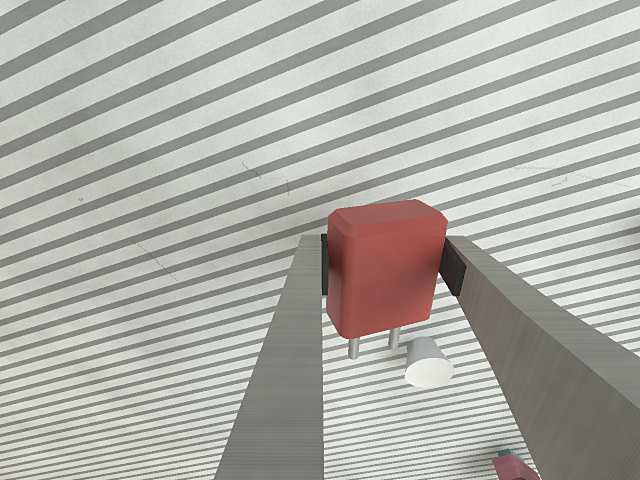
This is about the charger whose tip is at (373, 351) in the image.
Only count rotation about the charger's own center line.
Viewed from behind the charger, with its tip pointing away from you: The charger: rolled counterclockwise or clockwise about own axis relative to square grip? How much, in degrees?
19° counterclockwise

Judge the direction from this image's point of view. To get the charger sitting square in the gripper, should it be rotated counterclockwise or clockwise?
clockwise

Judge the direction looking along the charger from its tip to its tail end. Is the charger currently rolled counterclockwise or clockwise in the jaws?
clockwise

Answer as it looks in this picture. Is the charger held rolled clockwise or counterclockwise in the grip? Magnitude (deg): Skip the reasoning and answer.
19° counterclockwise
